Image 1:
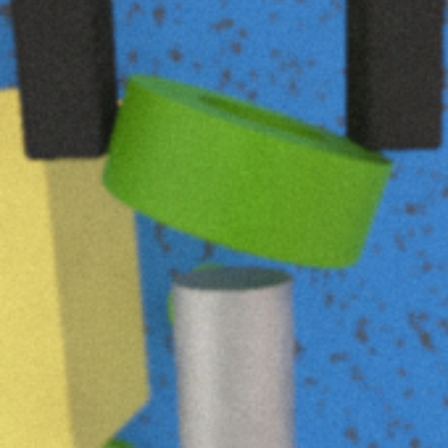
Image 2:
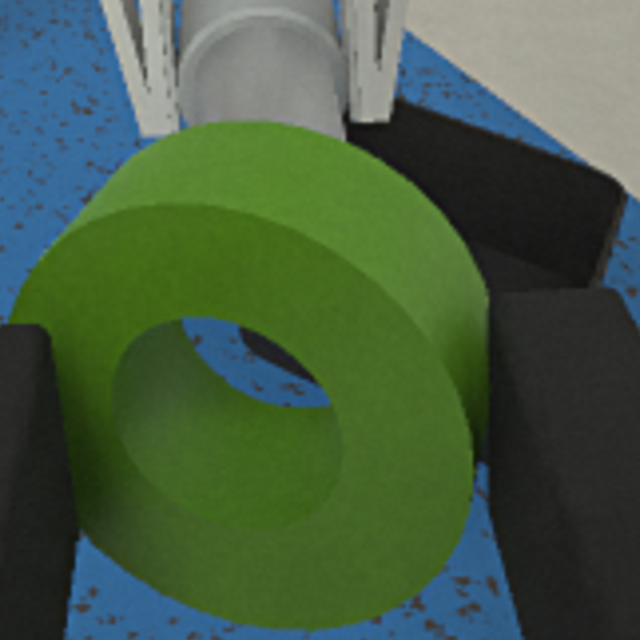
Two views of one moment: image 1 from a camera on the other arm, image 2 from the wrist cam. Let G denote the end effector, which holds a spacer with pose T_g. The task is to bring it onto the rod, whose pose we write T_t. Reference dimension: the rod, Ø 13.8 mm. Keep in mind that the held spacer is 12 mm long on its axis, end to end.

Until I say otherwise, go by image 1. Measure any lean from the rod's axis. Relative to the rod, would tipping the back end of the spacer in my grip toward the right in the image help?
No

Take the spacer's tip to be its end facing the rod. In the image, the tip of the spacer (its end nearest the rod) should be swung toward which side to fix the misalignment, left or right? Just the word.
right

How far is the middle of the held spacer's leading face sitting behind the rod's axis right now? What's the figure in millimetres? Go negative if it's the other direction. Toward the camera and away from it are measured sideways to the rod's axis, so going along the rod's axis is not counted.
0

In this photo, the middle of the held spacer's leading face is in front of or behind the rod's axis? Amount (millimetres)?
0 mm

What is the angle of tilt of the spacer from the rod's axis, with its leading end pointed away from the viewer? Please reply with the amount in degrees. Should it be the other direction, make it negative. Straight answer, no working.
4

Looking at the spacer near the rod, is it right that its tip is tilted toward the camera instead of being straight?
No
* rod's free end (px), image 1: (232,278)
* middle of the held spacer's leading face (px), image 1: (232,218)
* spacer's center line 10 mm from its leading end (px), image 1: (258,132)
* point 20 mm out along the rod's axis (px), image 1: (225,98)
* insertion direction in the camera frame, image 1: [0.02, 0.97, 0.25]
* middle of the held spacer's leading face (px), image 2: (277,315)
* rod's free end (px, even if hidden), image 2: (275,252)
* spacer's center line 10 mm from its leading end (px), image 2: (231,408)
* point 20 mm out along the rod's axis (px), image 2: (291,453)
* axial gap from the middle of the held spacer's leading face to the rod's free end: 7 mm
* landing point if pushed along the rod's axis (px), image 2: (273,257)
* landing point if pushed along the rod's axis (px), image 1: (234,277)

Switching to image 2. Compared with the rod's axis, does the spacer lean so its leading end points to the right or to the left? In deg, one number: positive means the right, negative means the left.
19

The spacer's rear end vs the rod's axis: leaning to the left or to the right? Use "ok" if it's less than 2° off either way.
left
